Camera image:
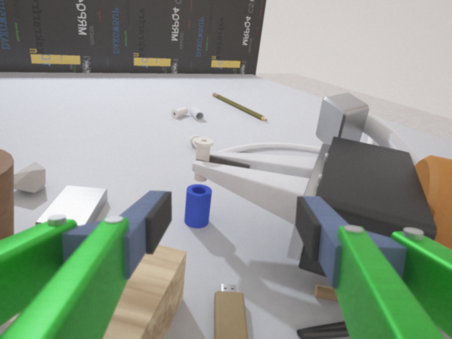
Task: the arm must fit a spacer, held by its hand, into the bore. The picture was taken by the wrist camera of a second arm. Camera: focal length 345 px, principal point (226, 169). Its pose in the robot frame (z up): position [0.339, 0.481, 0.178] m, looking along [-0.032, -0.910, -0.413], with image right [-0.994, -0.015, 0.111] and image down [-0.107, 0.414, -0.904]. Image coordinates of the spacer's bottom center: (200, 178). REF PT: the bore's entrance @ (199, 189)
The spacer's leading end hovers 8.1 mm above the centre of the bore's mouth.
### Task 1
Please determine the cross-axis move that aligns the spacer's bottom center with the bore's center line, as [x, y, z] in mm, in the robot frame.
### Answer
[0.2, 0.0, 0.0]
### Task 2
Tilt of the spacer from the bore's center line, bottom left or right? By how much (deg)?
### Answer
0°
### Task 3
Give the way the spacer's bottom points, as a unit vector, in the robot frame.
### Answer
[0.00, 0.00, -1.00]
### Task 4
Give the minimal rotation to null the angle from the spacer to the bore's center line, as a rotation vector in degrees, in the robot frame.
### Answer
[0, 0, 0]
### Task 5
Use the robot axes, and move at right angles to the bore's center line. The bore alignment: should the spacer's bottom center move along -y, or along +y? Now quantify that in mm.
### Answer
0.0 mm
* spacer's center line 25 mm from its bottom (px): (203, 142)
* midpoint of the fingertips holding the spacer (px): (199, 160)
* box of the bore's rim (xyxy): [192, 186, 206, 193]
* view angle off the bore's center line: 62°
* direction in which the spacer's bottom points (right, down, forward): [-0.11, 0.90, 0.41]
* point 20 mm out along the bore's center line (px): (201, 161)
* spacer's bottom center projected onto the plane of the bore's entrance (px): (199, 189)
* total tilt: 0°
